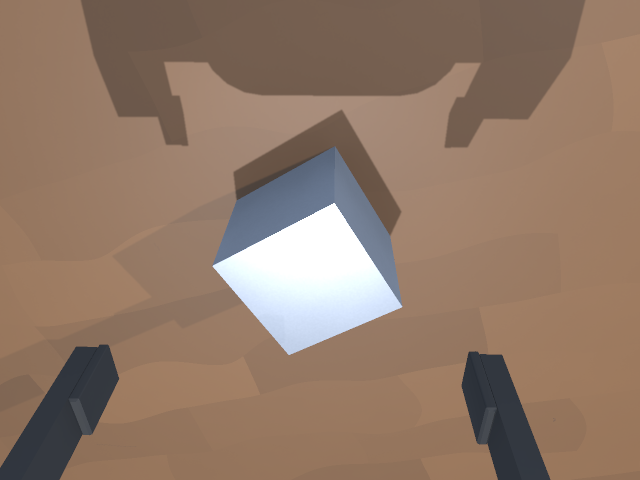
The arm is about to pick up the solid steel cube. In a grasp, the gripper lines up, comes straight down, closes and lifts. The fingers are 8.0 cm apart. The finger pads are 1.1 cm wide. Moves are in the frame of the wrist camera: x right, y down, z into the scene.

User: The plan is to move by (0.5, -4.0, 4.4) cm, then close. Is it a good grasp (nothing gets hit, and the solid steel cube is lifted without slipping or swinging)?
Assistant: No
